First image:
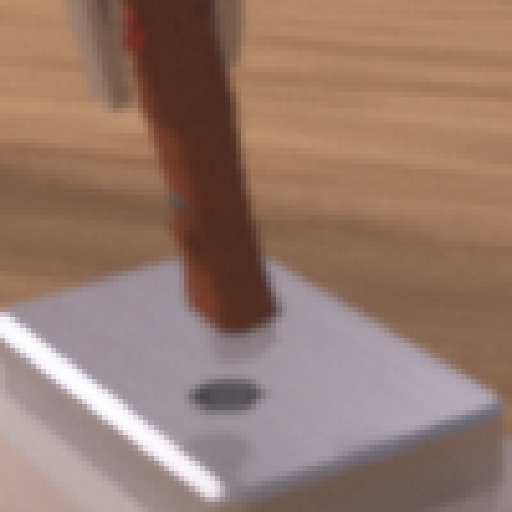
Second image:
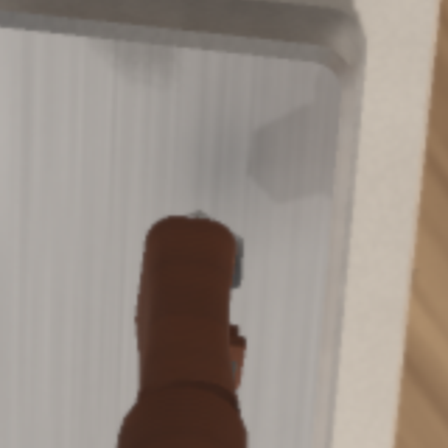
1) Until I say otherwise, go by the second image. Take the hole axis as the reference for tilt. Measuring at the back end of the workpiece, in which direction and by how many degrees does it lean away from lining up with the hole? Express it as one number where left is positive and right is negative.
-9°
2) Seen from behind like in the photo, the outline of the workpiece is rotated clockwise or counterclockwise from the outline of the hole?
clockwise
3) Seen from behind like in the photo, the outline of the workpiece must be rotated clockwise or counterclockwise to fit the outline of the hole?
counterclockwise
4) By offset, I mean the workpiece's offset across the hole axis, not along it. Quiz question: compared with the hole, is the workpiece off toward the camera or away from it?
Toward it
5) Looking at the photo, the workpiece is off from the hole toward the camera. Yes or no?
Yes
